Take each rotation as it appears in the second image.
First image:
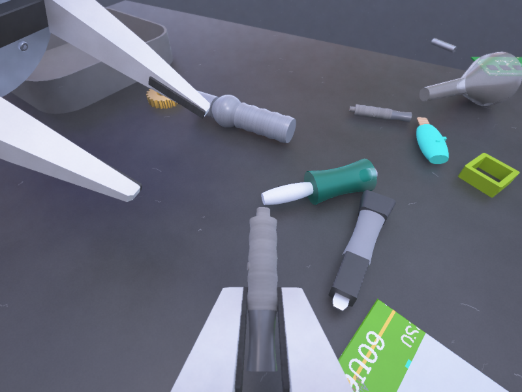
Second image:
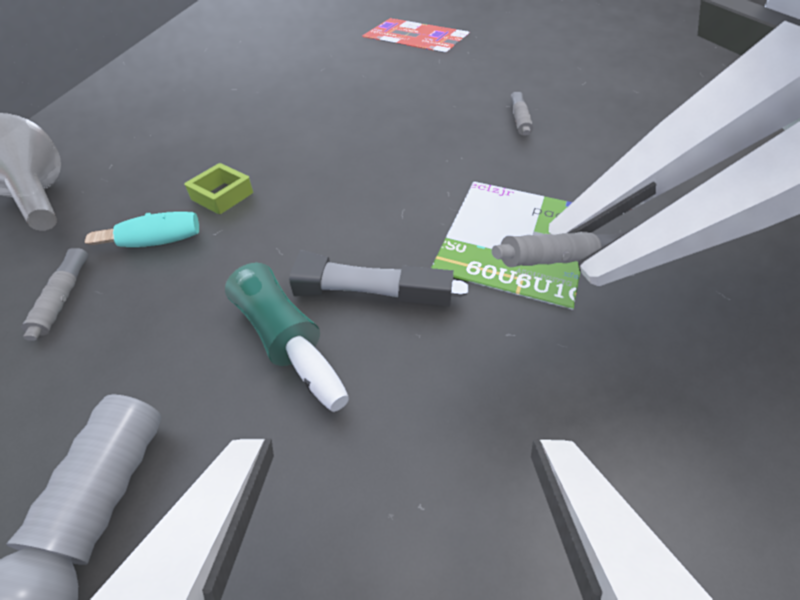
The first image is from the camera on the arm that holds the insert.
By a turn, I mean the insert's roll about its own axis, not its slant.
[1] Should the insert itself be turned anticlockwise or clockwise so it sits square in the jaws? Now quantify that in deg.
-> 12° clockwise
